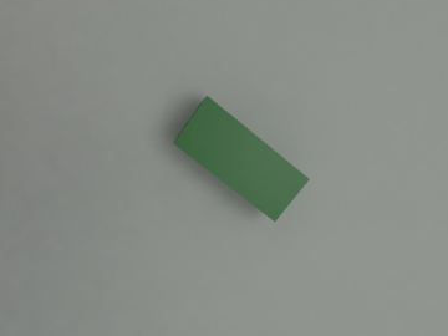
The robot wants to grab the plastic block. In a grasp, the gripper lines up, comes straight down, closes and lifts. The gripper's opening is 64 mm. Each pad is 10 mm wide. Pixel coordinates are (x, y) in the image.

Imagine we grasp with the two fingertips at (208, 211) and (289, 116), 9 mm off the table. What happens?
It's held firmly, and lifts cleanly.
